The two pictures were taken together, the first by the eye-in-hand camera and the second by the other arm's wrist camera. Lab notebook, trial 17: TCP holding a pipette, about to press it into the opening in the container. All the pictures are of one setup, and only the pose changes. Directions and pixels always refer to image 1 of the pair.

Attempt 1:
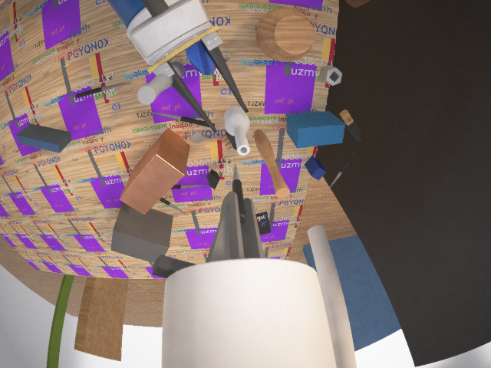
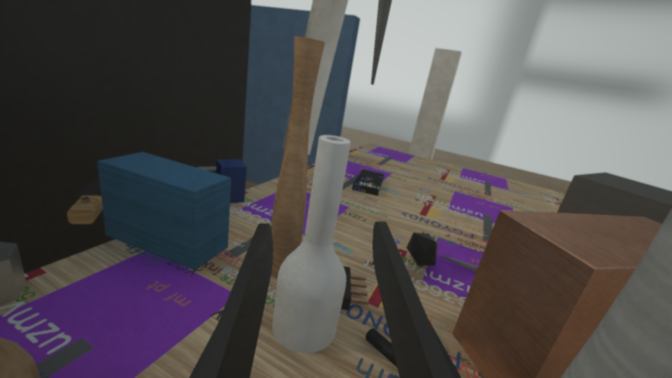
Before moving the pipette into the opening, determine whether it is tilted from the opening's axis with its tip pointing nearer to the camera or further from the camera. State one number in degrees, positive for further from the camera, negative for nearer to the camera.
+17
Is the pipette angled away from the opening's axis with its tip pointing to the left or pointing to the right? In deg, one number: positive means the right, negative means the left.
+1
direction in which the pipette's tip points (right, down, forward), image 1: [-0.09, -0.43, 0.90]
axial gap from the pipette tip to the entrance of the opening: 25 mm

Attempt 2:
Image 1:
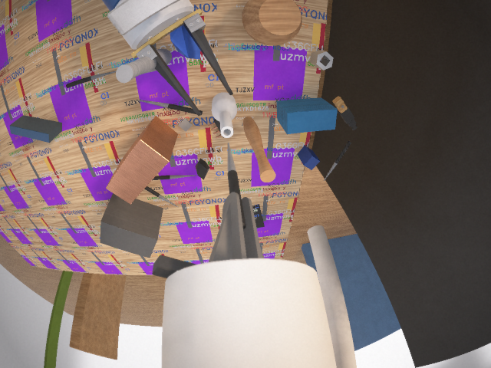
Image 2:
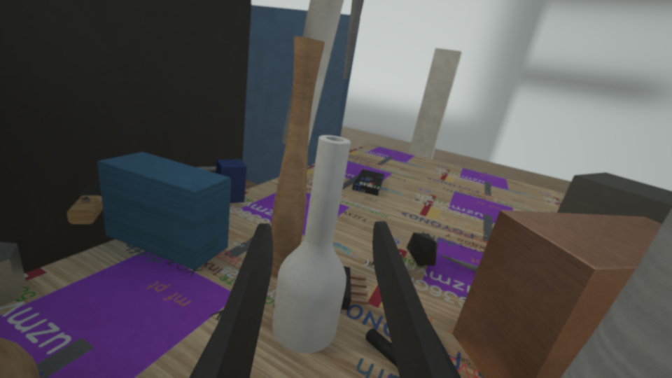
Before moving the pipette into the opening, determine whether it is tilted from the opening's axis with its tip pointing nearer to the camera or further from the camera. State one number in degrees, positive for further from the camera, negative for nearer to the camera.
0
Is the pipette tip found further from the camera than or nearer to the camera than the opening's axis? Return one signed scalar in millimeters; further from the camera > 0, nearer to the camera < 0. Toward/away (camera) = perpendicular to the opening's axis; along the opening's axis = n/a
0
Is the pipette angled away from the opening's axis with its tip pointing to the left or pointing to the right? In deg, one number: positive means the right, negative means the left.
0
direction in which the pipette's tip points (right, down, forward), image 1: [-0.15, -0.66, 0.73]
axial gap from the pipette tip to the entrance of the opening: 25 mm
